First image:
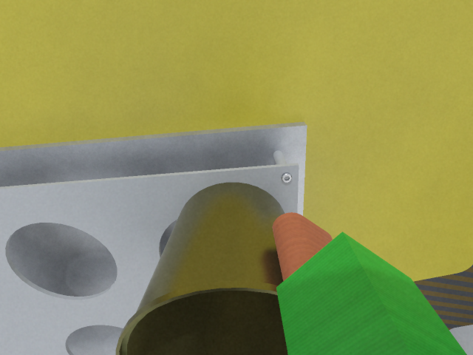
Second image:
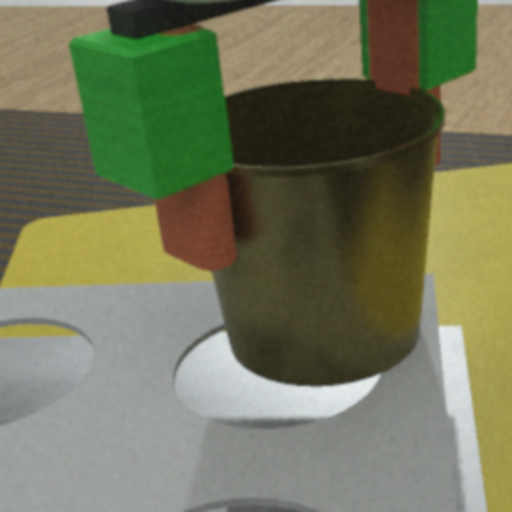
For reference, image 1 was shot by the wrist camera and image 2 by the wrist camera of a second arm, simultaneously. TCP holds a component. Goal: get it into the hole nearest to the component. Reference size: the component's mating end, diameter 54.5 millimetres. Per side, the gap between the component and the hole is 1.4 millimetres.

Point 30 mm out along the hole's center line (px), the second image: [266, 266]
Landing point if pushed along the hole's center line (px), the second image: [324, 332]
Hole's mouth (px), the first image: [213, 253]
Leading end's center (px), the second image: [324, 331]
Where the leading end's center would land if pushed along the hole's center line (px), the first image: [232, 228]
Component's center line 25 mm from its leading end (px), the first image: [232, 267]
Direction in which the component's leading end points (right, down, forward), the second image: [0.08, 0.86, 0.51]
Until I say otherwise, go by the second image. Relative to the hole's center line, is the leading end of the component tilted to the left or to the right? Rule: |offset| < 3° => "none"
none
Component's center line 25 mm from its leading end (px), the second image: [317, 253]
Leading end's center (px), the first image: [232, 229]
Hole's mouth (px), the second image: [277, 363]
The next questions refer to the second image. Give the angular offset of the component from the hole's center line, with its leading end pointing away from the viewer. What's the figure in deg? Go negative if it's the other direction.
0.0
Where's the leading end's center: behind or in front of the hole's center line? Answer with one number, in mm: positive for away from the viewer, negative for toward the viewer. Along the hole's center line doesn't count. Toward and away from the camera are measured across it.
14.0
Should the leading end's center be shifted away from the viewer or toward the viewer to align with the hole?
Toward
